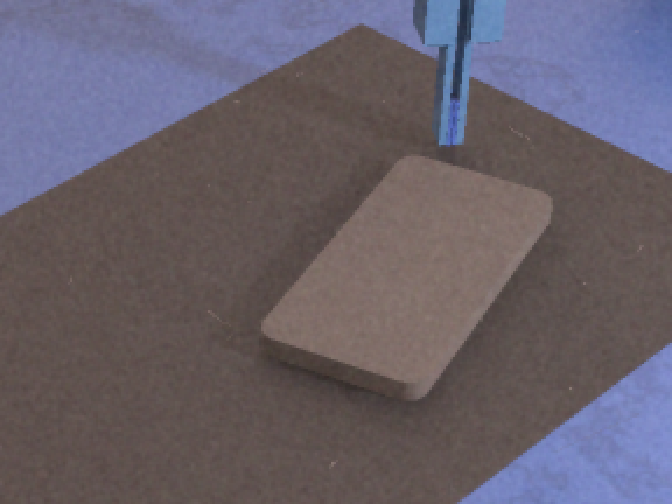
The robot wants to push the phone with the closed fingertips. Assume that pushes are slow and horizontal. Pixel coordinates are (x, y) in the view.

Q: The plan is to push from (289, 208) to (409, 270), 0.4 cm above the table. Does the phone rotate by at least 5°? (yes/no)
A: no
